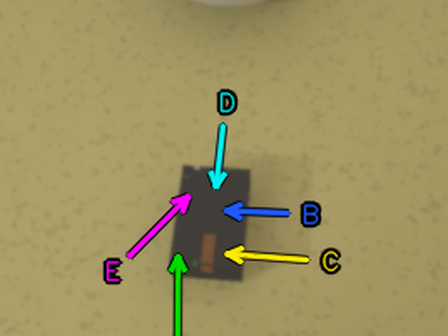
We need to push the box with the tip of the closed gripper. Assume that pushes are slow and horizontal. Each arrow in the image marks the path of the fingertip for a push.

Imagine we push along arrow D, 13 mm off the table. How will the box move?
It slides along with almost no turn.
